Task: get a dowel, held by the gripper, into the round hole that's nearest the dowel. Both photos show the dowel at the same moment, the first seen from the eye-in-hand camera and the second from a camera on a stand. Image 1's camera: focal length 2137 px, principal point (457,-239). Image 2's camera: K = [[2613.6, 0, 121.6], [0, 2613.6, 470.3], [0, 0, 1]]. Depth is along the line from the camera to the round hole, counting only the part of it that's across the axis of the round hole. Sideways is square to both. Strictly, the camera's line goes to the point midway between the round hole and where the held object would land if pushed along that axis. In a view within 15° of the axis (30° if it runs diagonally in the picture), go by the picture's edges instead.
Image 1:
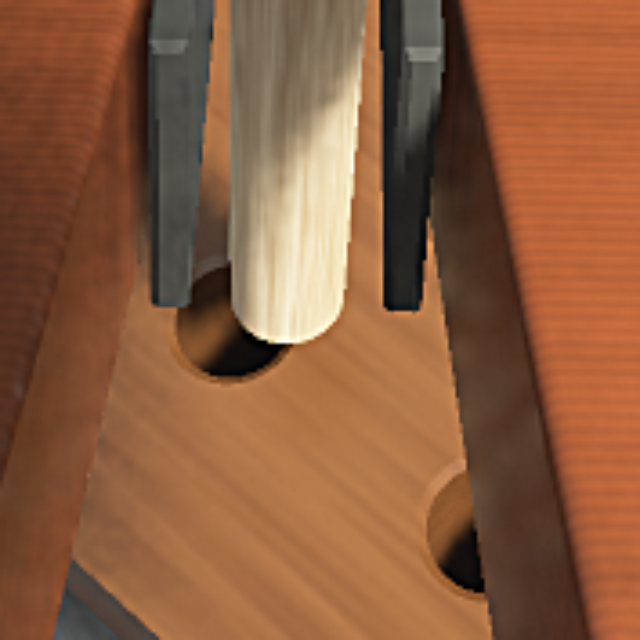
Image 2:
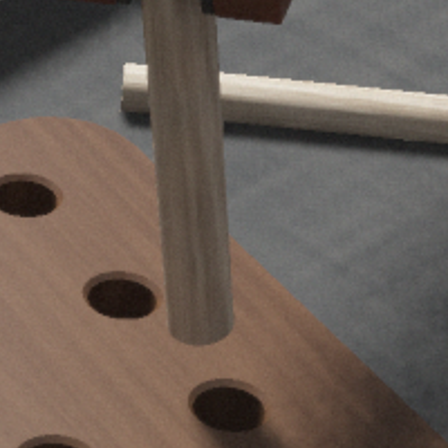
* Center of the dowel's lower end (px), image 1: (287,291)
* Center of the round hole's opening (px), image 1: (232,316)
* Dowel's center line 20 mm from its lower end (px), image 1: (293,116)
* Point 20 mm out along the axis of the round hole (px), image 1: (184,191)
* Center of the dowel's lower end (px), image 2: (200,323)
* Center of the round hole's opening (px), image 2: (229,404)
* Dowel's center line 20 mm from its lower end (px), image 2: (190,173)
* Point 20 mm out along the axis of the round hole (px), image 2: (252,252)
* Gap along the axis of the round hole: 8.3 mm
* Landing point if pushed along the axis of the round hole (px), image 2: (192,384)
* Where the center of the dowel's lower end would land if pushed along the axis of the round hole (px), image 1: (302,338)

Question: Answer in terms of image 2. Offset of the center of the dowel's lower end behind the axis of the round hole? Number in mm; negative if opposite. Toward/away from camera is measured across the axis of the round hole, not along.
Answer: 2.5

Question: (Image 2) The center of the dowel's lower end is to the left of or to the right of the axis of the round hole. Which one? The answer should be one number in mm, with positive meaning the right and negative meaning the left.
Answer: -4.2

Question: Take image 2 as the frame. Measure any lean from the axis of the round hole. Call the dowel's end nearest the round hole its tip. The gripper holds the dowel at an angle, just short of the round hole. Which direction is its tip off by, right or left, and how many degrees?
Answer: Right, 9 degrees

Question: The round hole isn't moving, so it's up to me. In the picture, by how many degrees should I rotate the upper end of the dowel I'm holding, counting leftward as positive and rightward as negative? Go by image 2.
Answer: -9°

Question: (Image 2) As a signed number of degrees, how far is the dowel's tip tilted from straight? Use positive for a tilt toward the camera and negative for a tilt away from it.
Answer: -5°

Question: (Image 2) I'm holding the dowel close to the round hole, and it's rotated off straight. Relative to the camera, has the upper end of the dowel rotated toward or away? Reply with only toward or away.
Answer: toward

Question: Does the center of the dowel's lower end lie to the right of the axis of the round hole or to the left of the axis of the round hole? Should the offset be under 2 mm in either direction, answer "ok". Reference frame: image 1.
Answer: Right

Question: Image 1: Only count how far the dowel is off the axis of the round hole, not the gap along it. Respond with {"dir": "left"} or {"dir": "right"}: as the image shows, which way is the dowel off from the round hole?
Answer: {"dir": "right"}
